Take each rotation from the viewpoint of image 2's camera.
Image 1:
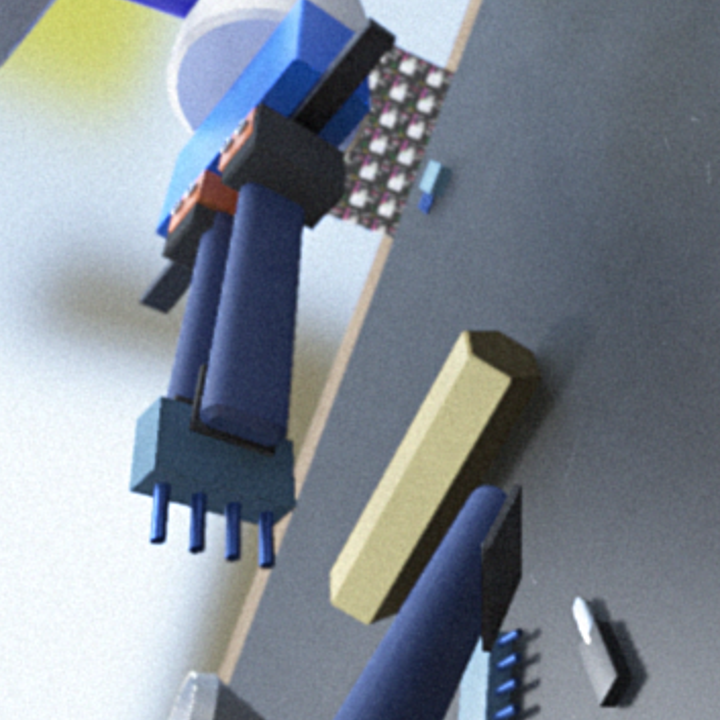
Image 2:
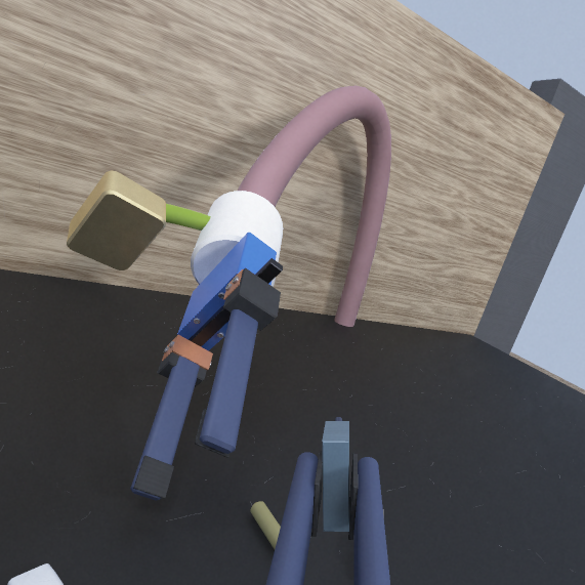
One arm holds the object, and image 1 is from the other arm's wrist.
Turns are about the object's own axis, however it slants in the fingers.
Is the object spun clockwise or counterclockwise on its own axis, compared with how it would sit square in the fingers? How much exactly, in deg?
counterclockwise, 4°
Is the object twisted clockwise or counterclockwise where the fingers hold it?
counterclockwise
